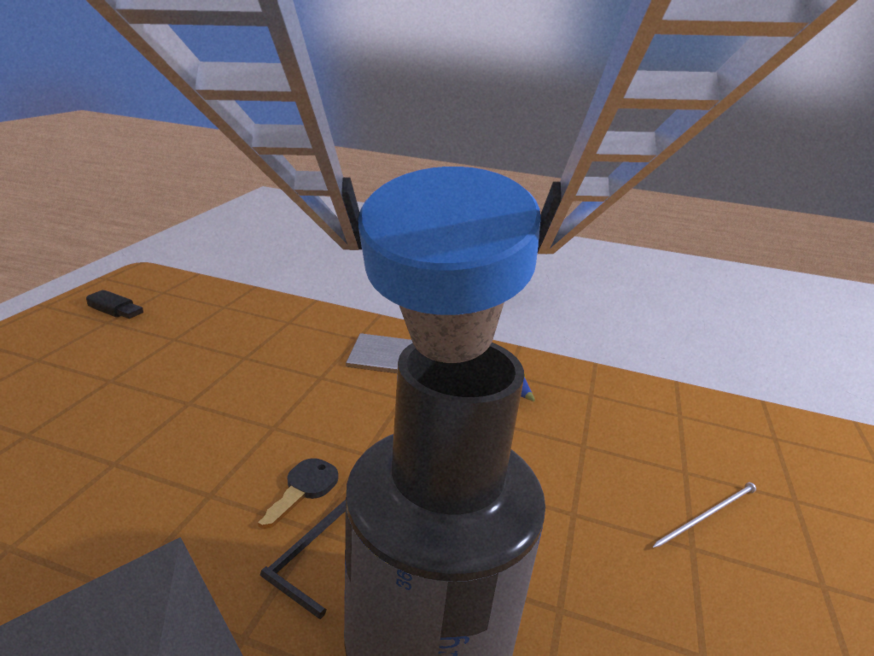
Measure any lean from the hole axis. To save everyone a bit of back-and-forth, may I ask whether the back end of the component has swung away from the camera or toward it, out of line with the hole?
Toward
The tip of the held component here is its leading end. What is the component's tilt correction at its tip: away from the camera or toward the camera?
The tip needs 16° toward the camera.
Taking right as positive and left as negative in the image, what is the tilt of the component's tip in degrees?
5°
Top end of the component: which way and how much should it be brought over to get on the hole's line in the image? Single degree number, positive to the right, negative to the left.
5°
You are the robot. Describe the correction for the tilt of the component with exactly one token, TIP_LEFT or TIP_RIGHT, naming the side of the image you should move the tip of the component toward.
TIP_LEFT
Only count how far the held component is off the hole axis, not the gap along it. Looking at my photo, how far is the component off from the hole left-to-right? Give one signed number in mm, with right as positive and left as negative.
-3.5 mm
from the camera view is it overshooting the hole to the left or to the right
to the left
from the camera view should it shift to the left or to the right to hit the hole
to the right
